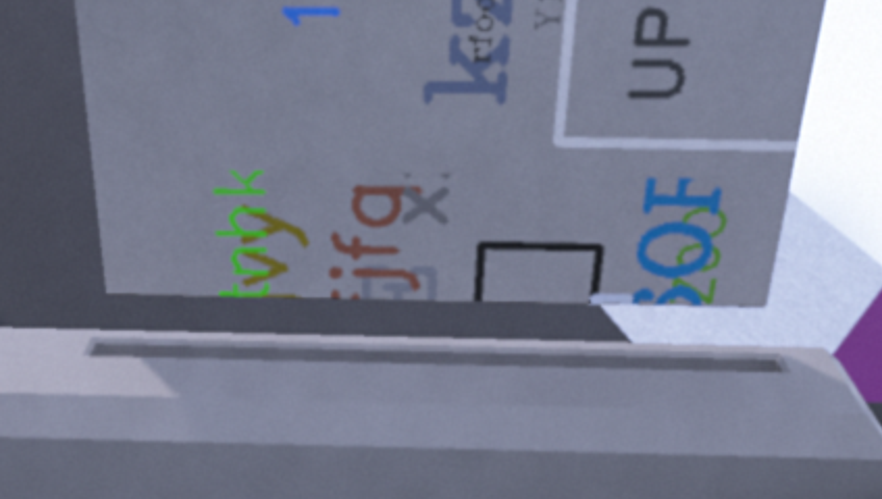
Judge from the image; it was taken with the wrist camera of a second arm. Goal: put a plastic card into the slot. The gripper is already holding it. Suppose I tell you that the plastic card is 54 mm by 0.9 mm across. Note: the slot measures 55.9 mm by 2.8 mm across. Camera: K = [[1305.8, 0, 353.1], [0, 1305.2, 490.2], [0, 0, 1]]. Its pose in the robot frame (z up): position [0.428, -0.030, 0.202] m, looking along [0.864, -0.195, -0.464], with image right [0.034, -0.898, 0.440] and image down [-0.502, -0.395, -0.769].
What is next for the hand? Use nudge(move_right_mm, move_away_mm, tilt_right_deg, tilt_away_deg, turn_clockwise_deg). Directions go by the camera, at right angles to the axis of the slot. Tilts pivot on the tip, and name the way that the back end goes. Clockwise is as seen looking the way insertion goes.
nudge(0.2, -3.7, 0, 2, 0)

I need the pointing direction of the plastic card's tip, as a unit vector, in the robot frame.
[0.06, -0.43, -0.90]

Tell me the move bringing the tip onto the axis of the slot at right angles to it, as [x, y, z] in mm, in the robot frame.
[-3.7, -0.1, -0.1]

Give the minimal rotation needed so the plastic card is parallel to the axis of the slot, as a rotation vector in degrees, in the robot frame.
[0, 2, -1]

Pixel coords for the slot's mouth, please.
[434, 354]

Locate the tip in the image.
[434, 299]

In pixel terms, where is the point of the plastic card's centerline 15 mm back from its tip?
[441, 119]

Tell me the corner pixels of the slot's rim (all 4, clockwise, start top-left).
[94, 339], [777, 355], [785, 370], [87, 353]

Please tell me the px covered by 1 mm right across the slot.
12.3

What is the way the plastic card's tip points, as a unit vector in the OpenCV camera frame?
[-0.01, 0.83, 0.55]

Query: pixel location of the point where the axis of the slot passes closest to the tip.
[435, 318]
